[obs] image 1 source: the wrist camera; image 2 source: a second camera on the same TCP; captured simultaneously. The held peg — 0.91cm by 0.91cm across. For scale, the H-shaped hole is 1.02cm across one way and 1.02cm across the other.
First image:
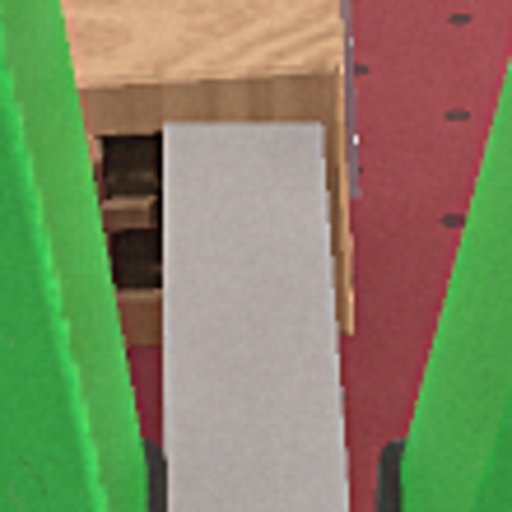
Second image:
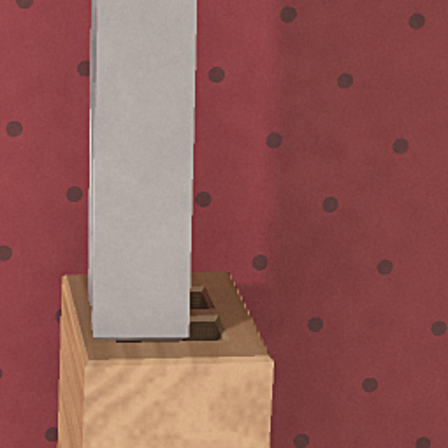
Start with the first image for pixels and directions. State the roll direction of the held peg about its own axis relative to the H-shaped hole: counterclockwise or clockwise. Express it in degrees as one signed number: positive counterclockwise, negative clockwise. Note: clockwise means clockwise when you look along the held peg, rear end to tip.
-5
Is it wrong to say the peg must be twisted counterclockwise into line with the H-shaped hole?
No
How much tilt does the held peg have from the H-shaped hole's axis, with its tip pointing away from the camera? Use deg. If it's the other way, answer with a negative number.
0
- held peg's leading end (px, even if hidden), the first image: [241, 188]
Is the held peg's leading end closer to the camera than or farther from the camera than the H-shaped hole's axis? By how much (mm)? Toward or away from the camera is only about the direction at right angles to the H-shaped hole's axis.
1.8 mm closer
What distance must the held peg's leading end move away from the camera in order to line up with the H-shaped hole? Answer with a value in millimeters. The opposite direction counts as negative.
1.8
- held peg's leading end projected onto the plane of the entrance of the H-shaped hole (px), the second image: [136, 321]
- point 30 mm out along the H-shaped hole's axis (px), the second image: [174, 21]
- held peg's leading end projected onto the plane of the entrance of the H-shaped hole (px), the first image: [241, 186]
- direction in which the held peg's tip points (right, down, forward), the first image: [0.00, -0.64, 0.77]
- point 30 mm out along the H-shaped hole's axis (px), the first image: [188, 501]
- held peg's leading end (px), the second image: [136, 319]
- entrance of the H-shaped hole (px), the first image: [194, 214]
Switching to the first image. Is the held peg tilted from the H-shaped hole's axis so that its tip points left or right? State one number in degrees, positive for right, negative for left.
-1
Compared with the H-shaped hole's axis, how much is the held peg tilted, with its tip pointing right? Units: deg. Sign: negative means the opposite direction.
-1
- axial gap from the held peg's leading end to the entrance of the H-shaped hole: 0.2 mm
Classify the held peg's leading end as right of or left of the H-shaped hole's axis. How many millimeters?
2.7 mm right
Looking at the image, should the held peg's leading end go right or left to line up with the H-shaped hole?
left
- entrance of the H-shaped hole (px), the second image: [162, 313]
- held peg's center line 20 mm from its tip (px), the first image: [247, 371]
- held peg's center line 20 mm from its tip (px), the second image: [140, 125]
